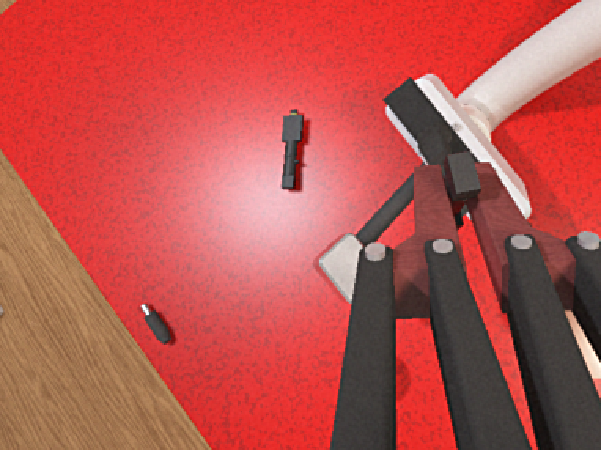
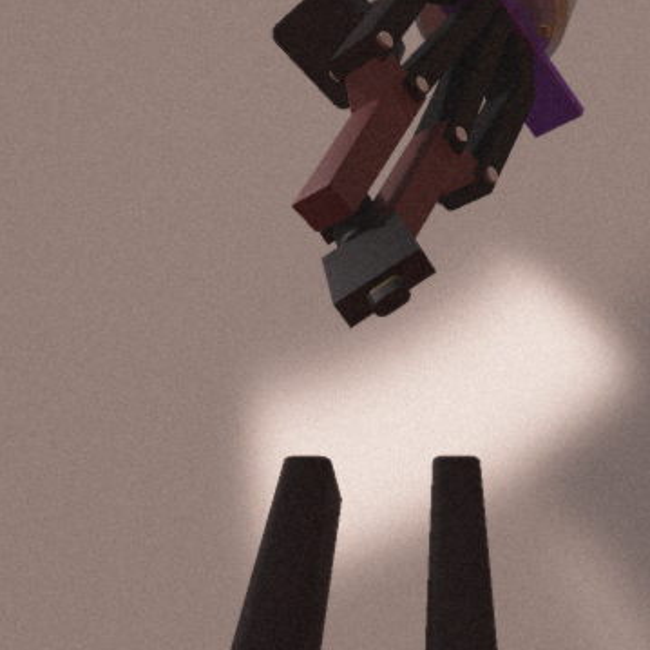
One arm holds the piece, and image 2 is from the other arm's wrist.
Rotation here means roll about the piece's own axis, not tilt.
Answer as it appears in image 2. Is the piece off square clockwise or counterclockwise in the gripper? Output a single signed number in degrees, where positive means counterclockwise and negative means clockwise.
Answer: -8.0

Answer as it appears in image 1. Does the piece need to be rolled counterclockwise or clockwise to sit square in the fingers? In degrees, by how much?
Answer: clockwise, 8.0°
